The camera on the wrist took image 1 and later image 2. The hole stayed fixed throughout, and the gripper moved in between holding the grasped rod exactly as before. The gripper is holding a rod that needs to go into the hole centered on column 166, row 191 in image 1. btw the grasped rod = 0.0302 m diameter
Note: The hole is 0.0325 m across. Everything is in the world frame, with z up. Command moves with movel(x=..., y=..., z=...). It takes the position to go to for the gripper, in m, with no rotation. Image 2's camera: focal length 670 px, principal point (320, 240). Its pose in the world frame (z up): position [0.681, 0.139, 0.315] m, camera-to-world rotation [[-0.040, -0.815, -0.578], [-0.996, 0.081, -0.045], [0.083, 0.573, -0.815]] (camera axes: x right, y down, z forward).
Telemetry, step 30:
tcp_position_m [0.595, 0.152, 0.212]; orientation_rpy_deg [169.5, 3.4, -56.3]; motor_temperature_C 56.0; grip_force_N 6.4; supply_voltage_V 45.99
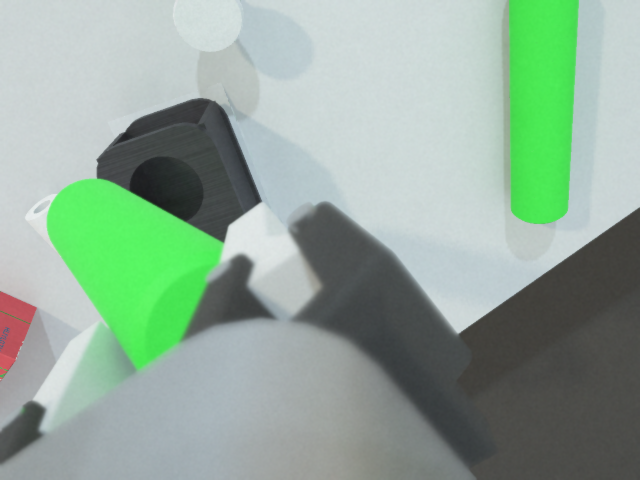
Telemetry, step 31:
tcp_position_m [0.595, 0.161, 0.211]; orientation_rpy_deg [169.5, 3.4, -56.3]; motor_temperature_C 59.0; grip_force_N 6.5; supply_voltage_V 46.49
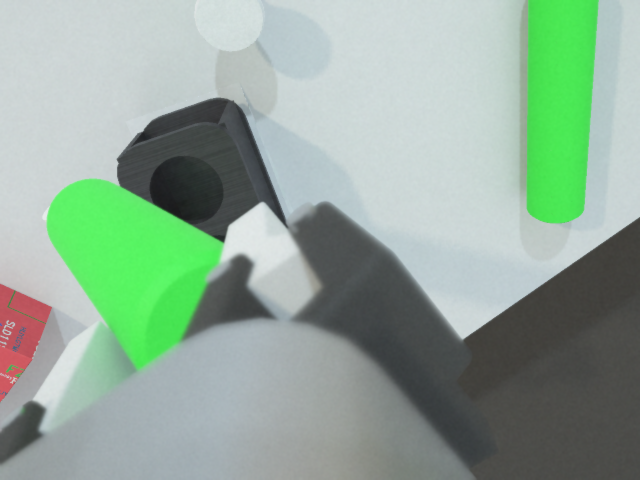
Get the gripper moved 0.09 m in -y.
movel(x=0.595, y=0.071, z=0.211)
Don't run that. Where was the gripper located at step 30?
[0.595, 0.152, 0.212]
